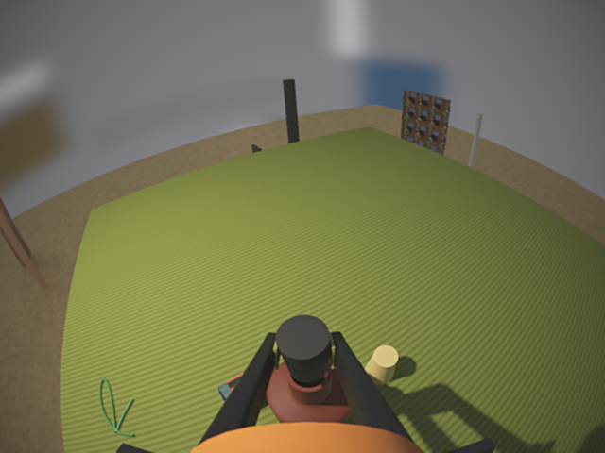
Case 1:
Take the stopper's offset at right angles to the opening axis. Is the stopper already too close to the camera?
Yes
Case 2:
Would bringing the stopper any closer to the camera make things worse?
Yes
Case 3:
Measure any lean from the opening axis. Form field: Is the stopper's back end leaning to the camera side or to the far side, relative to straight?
The back end leans 3° to the far side.
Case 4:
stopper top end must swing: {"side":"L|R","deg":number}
{"side":"R","deg":2}
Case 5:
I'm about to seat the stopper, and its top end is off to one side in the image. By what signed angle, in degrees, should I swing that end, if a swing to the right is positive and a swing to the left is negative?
2°
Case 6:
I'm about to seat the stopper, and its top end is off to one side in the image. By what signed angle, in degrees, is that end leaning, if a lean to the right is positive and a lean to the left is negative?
-2°
